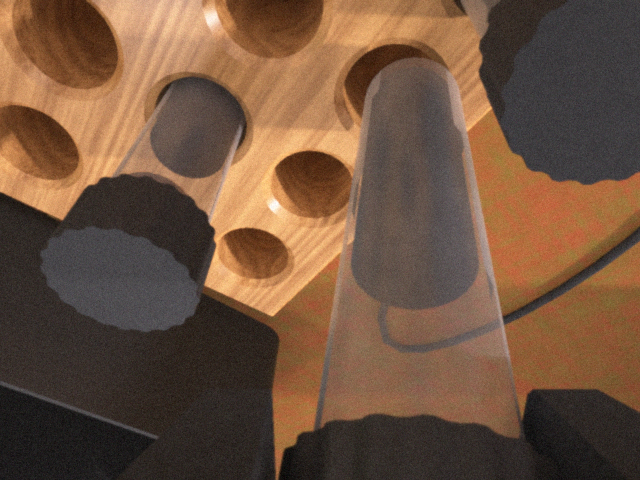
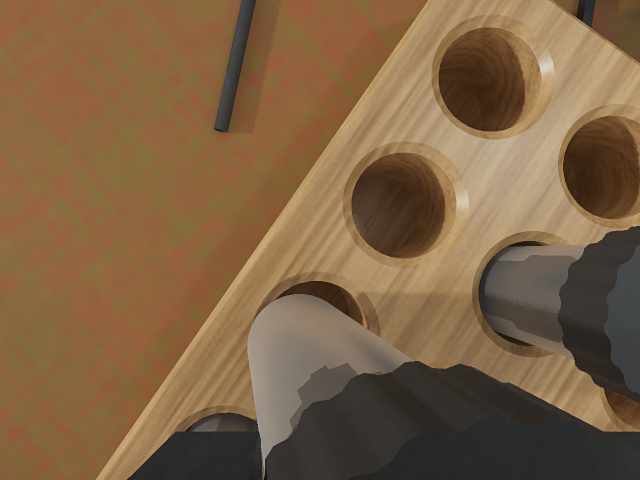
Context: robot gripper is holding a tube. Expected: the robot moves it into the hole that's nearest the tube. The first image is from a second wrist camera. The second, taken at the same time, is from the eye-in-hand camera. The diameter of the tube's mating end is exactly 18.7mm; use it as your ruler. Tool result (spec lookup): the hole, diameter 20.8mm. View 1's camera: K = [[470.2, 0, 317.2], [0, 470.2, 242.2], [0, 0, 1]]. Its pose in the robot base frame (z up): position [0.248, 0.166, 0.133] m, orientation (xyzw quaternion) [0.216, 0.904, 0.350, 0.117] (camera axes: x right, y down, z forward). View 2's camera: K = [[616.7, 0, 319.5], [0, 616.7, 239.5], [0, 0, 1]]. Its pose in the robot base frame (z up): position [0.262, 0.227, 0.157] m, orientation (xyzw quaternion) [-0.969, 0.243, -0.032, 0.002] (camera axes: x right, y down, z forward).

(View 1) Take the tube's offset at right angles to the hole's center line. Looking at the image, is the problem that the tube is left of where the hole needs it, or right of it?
It's right of it.

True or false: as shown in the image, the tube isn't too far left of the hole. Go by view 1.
True

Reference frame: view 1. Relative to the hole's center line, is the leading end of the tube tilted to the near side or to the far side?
far side

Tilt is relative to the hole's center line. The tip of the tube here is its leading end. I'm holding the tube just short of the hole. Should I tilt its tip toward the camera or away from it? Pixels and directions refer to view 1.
Toward the camera.

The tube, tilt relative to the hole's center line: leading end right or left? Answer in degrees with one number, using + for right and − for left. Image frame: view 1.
4.2

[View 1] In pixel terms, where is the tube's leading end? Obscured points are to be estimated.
(411, 102)

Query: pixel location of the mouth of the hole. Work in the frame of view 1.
(392, 97)

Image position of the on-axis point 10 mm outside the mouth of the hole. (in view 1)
(395, 121)

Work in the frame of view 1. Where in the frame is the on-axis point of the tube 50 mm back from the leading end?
(413, 281)

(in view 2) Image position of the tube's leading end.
(298, 344)

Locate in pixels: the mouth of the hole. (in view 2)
(316, 336)

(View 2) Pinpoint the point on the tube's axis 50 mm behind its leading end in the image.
(350, 428)

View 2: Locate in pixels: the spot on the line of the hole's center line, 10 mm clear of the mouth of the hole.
(319, 343)

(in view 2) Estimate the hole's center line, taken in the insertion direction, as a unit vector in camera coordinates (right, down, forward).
[-0.06, 0.02, 1.00]

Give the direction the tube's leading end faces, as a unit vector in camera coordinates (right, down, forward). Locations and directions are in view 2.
[-0.14, 0.00, 0.99]

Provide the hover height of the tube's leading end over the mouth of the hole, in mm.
3.9 mm

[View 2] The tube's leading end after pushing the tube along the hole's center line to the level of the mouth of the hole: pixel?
(297, 341)

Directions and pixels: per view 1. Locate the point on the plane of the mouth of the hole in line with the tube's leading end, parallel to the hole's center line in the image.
(410, 93)
